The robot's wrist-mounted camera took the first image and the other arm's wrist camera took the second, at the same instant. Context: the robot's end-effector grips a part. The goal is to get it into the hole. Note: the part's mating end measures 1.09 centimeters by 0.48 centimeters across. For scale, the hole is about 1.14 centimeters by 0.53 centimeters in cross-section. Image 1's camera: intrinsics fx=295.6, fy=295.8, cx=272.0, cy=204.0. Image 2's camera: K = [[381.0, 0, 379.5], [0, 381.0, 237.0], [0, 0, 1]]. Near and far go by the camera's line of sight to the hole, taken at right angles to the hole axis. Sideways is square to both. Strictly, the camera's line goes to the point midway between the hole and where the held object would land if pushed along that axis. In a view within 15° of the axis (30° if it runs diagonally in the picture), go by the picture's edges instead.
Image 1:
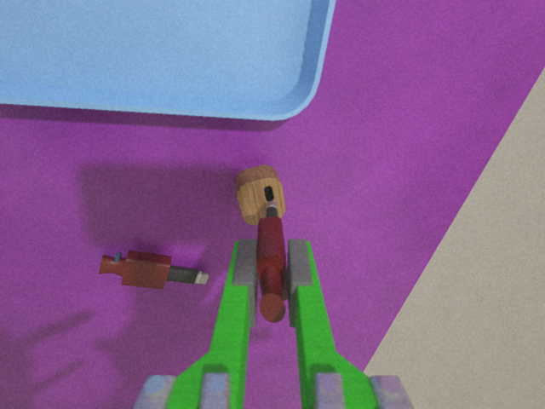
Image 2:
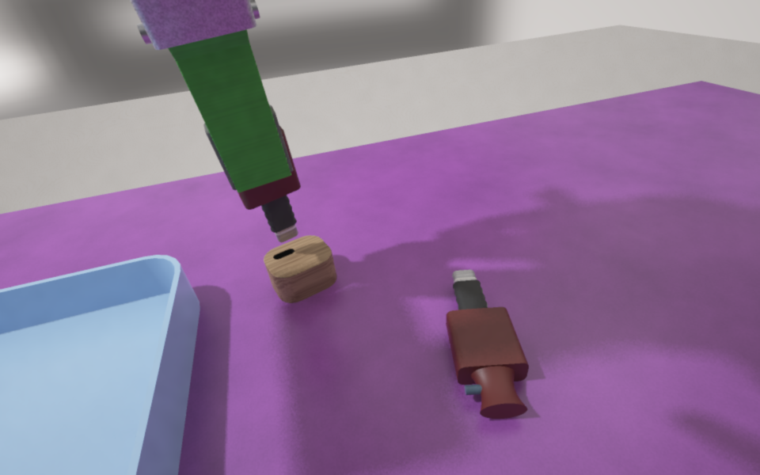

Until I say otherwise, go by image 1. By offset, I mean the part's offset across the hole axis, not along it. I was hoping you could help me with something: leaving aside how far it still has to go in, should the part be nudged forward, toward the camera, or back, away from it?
forward

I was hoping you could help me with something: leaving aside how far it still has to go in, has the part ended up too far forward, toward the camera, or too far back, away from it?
back

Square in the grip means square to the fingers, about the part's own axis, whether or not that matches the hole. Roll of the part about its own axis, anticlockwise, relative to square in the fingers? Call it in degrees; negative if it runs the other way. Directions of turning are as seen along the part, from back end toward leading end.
+7

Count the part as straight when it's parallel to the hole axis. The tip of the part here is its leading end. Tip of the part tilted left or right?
Right

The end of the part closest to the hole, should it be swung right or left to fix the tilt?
It should be swung left.

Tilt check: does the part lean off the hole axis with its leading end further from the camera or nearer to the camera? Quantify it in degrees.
further, 7°

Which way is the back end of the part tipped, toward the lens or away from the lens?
Toward the lens
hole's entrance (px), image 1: [269, 193]
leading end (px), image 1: [272, 208]
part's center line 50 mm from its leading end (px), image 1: [272, 267]
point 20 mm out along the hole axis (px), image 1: [275, 213]
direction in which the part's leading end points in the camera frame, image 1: [0.00, -0.51, 0.86]
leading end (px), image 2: [288, 236]
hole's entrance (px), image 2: [284, 254]
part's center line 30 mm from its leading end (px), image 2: [270, 191]
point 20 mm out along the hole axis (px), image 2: [274, 221]
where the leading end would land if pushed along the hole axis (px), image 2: [292, 250]
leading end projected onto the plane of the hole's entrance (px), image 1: [269, 199]

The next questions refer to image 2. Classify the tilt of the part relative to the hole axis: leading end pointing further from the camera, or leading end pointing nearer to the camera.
further

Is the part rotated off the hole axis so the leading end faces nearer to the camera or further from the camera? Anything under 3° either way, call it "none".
further

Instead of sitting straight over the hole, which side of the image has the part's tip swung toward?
Right

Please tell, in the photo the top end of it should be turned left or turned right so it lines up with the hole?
right

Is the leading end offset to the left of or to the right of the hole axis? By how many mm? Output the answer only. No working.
right, 4.4 mm

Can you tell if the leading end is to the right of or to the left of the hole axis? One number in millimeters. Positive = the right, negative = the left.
+4.4
